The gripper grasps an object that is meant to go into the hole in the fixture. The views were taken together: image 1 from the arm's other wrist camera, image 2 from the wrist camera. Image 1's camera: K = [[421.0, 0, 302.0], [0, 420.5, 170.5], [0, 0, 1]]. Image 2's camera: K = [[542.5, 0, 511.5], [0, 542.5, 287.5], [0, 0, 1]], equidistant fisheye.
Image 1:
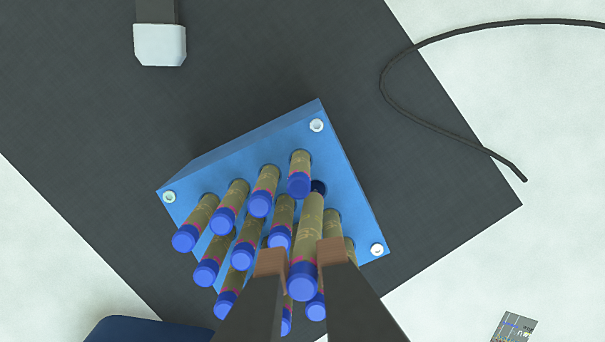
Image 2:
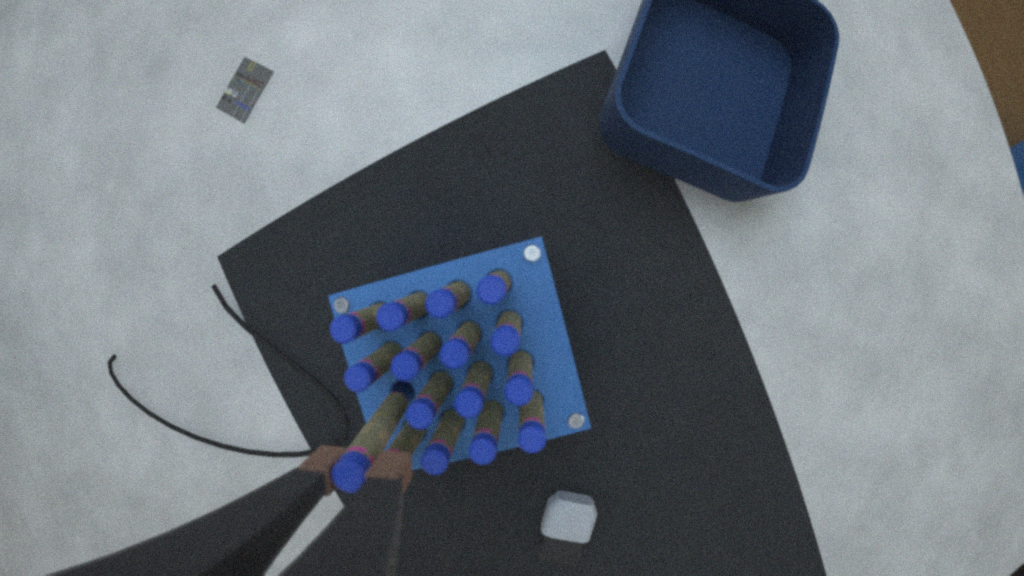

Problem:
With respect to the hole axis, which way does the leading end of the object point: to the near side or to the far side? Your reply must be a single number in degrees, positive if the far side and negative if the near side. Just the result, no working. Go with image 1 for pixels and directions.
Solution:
-1
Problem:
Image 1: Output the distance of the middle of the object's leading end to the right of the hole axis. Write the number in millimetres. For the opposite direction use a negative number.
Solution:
-0.2
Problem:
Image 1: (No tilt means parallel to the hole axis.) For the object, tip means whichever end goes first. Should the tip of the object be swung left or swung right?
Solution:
It should be swung left.
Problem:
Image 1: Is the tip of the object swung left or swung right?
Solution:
It's swung right.
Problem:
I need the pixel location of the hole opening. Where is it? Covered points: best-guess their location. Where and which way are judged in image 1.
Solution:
(315, 190)
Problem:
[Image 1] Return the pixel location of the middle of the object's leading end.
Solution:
(315, 190)
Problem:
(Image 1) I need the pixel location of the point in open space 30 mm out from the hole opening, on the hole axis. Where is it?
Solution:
(317, 210)
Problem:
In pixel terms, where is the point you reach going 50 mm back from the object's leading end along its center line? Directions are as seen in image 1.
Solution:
(309, 229)
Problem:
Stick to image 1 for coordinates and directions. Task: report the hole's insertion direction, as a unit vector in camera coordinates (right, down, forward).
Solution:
[0.01, -0.25, 0.97]
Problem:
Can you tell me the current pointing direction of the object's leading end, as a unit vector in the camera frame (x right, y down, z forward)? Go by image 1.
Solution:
[0.07, -0.27, 0.96]
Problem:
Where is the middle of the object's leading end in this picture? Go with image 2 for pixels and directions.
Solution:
(402, 393)
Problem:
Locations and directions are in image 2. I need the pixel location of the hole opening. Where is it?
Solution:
(402, 392)
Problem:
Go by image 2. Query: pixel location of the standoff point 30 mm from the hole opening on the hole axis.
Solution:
(385, 412)
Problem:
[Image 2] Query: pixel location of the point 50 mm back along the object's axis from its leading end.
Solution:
(379, 428)
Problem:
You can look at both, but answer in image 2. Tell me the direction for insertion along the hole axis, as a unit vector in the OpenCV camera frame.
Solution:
[0.03, -0.06, 1.00]
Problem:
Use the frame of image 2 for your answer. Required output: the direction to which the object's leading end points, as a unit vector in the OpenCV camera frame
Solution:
[-0.04, -0.06, 1.00]
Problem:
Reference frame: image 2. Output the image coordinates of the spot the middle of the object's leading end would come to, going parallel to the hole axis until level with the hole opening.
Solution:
(403, 392)
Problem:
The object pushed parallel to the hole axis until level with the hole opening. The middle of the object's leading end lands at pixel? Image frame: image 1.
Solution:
(315, 190)
